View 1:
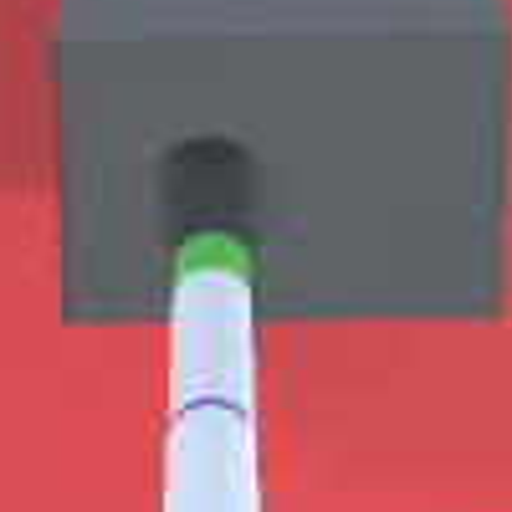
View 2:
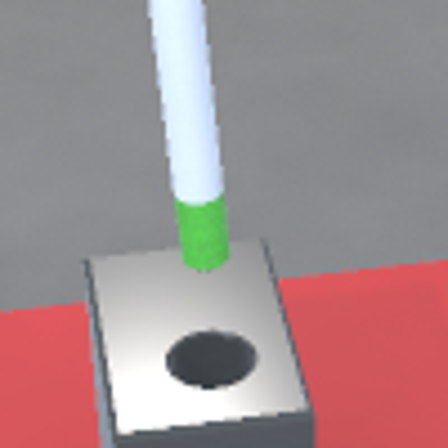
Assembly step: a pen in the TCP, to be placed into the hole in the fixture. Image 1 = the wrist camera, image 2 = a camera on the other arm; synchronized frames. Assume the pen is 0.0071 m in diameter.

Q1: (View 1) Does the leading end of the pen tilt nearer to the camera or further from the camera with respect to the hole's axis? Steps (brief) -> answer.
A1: If it were straight, the pen would be seen about 20° from end-on
It's seen about 17° from end-on
Its tail end leans 20 - 17 = 3° nearer to the camera, so its leading end points further from the camera
Final answer: Further
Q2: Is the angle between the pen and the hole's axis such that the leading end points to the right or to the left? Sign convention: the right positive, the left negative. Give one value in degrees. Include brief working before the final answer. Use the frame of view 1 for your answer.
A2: Leading end at (211, 265)
50 mm back along its center line: (211, 445)
If it were straight, that would be at (211, 479)
The difference has a component of 0.5 px to the left
At about 12.51 px/mm, that's 0.5 / 12.51 = 0.0 mm
Its tail end leans asin(0.0 / 50) = 0° that way
Final answer: 0
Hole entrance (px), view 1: (208, 201)
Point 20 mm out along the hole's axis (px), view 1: (208, 270)
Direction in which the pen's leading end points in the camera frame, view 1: [-0.02, -0.39, 0.92]
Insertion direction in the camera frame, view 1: [-0.02, -0.45, 0.89]
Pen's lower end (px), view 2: (207, 260)
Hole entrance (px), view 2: (211, 359)
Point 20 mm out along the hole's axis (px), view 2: (206, 253)
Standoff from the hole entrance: 18.4 mm
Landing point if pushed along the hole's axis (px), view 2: (211, 357)
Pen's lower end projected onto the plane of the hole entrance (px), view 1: (211, 202)
